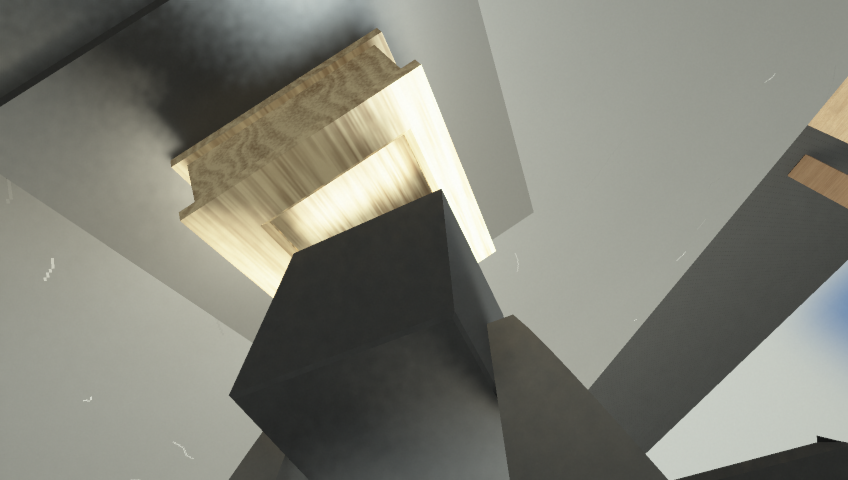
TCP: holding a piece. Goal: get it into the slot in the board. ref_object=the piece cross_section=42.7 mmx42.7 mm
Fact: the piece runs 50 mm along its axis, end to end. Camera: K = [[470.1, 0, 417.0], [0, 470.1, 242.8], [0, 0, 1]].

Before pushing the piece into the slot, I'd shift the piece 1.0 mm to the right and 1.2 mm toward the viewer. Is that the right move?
No. Tilt the piece's back end 19° to the right and 22° away from the viewer, pivoting on its leading end. Then make that move, and guide it straight in.
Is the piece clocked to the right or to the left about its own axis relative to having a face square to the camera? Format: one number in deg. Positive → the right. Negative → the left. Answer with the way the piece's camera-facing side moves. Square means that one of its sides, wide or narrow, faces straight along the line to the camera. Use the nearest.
-29
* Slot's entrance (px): [373, 229]
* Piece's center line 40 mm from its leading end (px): [396, 396]
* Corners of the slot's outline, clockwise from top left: [270, 226], [406, 137], [453, 231], [346, 302]
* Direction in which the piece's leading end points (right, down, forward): [0.00, -0.49, 0.87]
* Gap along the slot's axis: 23.0 mm
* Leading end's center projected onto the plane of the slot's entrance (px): [371, 233]
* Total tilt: 29°
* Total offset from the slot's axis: 1.6 mm
